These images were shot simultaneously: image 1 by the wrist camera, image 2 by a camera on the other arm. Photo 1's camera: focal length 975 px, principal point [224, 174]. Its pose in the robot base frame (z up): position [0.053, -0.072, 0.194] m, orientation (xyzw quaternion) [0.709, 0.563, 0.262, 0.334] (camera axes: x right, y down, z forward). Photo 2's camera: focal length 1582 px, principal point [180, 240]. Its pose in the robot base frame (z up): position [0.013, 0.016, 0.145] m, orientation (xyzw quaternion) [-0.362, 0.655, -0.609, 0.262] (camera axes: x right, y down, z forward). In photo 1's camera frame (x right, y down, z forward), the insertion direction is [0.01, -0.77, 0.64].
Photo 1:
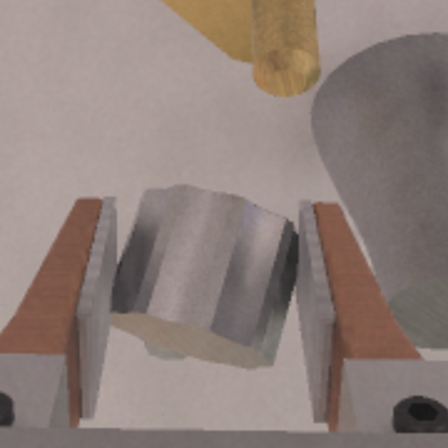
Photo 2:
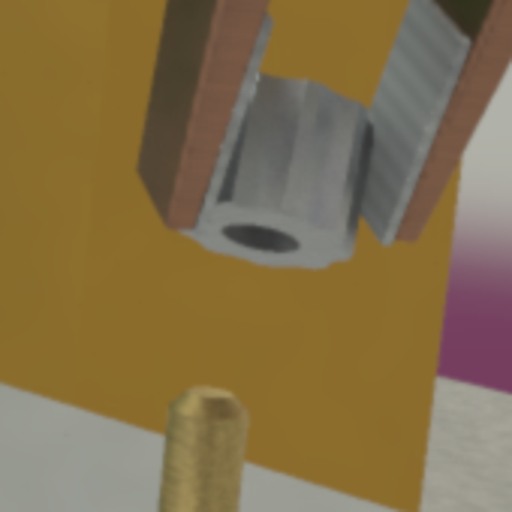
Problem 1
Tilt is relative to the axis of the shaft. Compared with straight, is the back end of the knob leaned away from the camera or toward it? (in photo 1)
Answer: Away from the camera

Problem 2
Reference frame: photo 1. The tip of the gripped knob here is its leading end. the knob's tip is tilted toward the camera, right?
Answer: yes

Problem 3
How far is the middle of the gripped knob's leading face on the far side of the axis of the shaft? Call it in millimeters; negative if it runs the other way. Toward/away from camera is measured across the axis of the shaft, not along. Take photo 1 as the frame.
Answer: 6.7

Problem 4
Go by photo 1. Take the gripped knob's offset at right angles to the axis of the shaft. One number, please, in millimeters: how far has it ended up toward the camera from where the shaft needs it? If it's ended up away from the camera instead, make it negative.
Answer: -6.7 mm

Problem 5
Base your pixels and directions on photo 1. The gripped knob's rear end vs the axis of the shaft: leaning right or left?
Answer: left

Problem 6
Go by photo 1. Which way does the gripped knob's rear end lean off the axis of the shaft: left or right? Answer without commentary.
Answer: left

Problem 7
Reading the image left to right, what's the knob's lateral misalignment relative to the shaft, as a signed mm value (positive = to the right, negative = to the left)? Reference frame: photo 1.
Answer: -7.8 mm
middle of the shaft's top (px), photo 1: [287, 83]
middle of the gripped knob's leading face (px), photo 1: [223, 219]
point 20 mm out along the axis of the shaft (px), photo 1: [293, 216]
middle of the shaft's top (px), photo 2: [210, 392]
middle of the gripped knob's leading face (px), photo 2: [260, 238]
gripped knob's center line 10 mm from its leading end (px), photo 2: [278, 152]
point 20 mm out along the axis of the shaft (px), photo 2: [230, 197]
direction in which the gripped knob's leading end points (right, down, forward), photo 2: [-0.20, 0.94, -0.29]
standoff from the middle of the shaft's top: 15.1 mm
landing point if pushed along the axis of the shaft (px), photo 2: [246, 377]
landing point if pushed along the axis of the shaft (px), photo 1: [224, 123]

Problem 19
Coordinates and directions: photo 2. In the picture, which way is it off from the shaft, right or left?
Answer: right

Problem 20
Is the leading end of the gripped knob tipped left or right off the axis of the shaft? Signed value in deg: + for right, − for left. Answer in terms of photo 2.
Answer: -5

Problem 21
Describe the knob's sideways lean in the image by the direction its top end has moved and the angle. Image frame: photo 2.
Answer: Right, 5°
